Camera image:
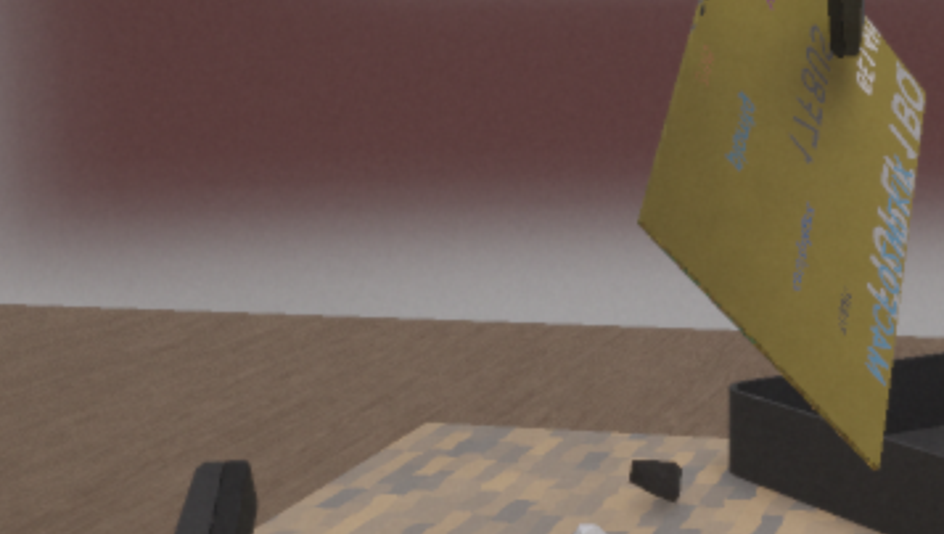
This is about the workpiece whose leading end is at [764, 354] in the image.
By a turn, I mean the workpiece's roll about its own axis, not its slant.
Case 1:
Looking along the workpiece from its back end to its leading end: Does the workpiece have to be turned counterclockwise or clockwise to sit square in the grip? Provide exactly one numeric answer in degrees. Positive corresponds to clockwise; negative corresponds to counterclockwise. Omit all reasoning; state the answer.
-31
